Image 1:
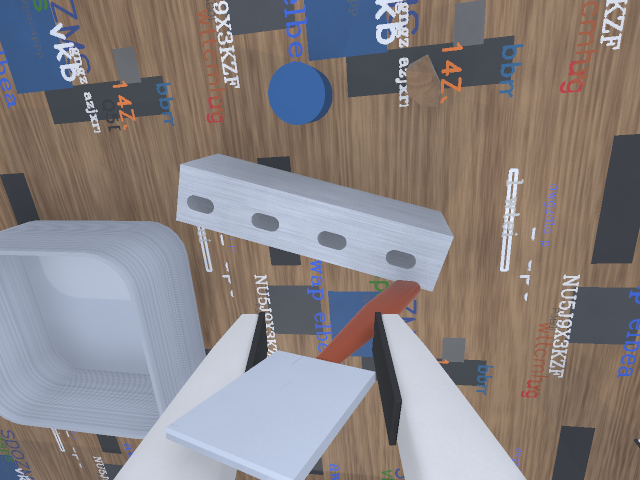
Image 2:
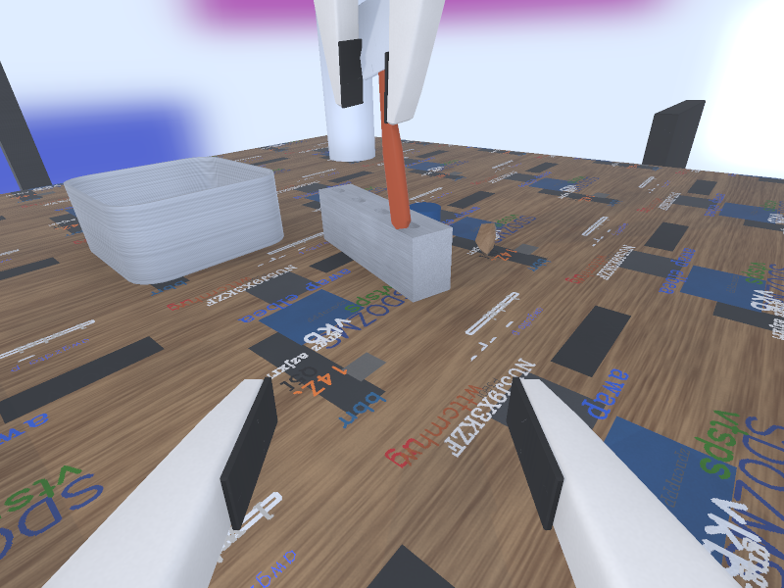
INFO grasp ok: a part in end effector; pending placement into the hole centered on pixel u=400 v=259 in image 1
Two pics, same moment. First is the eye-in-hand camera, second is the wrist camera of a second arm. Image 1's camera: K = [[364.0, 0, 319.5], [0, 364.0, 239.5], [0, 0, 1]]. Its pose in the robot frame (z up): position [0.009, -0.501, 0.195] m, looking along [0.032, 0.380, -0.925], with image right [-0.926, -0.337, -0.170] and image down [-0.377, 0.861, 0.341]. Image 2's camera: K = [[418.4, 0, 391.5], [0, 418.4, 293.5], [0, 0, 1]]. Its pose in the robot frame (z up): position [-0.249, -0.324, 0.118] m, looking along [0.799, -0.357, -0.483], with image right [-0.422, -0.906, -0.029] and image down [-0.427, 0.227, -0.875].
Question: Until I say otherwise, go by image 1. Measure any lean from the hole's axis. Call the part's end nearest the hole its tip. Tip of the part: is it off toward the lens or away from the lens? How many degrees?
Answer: Away from the lens, 14°

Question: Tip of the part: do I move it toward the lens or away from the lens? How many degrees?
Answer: Toward the lens, 14°

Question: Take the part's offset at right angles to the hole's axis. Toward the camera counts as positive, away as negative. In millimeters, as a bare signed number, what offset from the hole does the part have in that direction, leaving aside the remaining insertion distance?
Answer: -13.3

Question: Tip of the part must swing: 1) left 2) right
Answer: 1

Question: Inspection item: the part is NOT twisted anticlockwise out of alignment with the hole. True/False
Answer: False
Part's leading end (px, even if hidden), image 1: (408, 285)
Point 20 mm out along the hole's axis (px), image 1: (402, 277)
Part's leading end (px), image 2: (402, 228)
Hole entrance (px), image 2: (410, 224)
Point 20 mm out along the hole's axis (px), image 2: (410, 193)
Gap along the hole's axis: 2.0 mm
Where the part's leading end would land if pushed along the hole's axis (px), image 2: (402, 231)
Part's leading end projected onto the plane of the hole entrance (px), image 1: (408, 283)

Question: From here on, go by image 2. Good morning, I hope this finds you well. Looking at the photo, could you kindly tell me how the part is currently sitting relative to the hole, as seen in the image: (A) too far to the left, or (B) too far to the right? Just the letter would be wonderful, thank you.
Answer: A

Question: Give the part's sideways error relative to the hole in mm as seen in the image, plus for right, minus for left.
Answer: -5.4 mm
